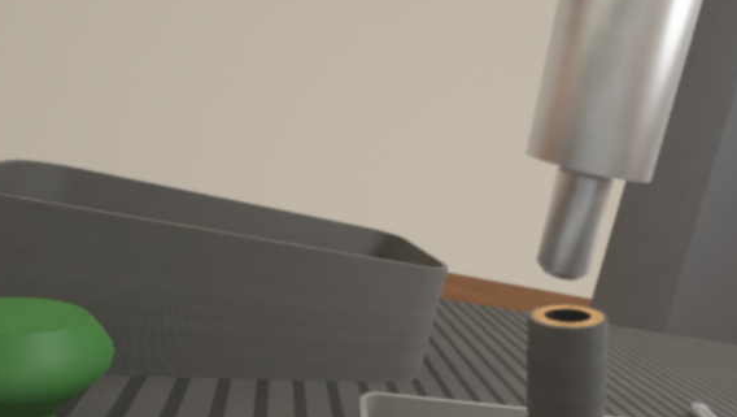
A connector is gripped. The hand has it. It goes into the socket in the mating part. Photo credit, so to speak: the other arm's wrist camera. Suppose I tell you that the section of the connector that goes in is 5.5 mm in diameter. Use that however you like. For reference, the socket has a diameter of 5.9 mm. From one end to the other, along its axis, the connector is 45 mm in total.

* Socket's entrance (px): (567, 315)
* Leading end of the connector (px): (560, 272)
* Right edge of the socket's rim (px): (591, 316)
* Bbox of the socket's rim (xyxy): [543, 308, 591, 323]
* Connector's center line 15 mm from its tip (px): (597, 124)
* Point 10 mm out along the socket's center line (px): (569, 235)
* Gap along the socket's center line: 7.3 mm
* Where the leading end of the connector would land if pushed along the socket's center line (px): (559, 342)
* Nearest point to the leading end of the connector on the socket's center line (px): (568, 257)
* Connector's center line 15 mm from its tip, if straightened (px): (564, 122)
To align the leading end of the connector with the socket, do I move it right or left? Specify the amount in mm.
0.8 mm right
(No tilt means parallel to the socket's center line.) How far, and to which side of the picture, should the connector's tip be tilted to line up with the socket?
12.1° to the right
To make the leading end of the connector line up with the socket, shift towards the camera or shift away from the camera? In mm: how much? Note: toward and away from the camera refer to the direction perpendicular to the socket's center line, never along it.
9.5 mm away
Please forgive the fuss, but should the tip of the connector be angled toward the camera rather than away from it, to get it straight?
Yes
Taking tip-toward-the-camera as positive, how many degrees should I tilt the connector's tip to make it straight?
6.7 degrees
